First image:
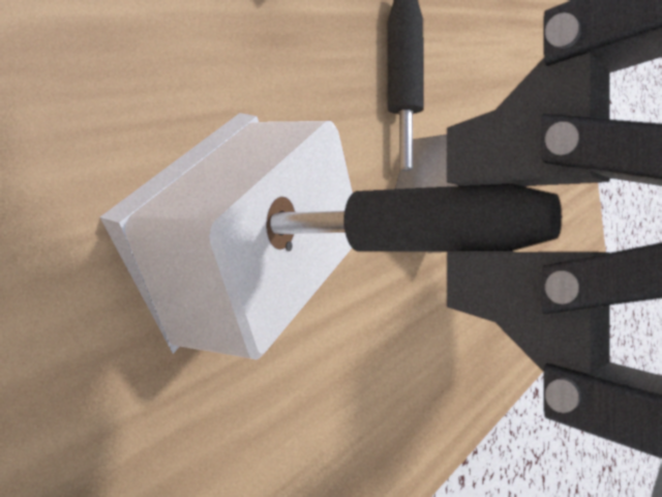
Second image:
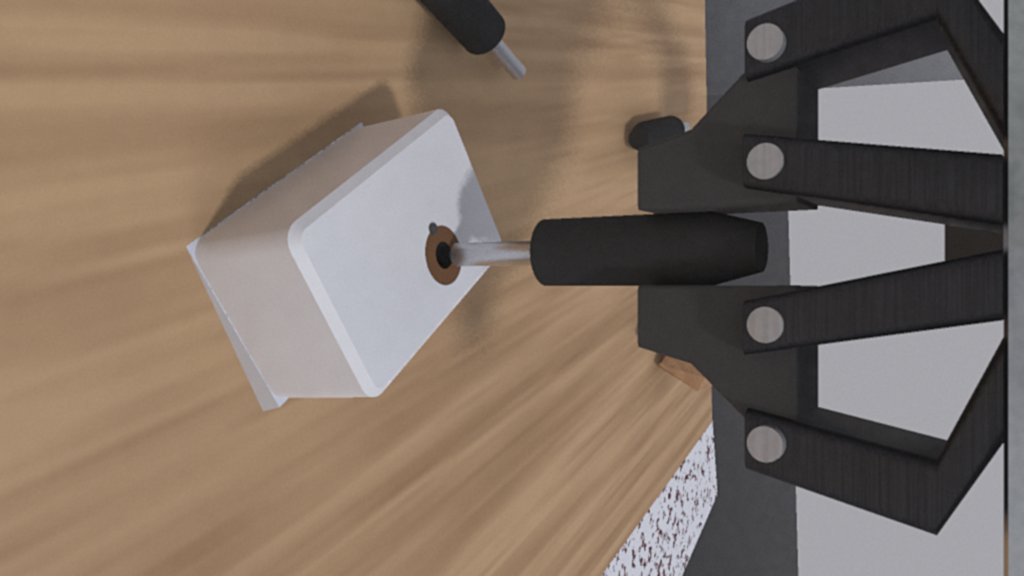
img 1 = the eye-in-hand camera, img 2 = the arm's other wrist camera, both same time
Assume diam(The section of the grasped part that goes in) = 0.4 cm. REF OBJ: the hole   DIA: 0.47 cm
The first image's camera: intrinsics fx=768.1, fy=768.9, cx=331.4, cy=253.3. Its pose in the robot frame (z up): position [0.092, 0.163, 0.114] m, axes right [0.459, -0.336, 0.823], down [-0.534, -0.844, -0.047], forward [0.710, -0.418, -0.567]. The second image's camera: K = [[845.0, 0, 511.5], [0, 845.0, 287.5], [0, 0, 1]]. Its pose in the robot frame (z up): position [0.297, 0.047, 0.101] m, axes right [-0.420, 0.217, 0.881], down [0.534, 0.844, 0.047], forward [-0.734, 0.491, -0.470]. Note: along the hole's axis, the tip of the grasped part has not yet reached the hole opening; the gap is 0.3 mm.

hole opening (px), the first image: (281, 223)
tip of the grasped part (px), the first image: (274, 223)
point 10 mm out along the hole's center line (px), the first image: (326, 225)
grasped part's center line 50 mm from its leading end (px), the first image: (542, 216)
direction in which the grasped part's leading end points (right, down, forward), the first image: [-0.85, 0.00, 0.52]
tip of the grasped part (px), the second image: (454, 254)
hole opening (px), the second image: (443, 255)
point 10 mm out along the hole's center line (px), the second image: (493, 249)
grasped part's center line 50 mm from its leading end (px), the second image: (746, 247)
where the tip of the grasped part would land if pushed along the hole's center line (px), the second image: (453, 255)
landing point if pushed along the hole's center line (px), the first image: (273, 223)
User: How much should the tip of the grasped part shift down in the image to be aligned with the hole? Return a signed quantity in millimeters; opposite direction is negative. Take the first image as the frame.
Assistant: -0.1
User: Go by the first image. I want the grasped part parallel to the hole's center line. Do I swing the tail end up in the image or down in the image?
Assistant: down
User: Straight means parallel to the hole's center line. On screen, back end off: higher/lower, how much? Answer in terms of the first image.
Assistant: Higher, 4°
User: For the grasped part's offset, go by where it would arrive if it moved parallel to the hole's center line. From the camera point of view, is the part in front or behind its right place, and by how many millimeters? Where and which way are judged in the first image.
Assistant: In front, 2.6 mm
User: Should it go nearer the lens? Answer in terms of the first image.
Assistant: No
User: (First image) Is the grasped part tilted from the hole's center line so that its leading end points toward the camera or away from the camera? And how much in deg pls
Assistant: away, 1°
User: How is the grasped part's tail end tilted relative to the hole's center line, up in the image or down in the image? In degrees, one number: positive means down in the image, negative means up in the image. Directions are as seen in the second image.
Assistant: 4
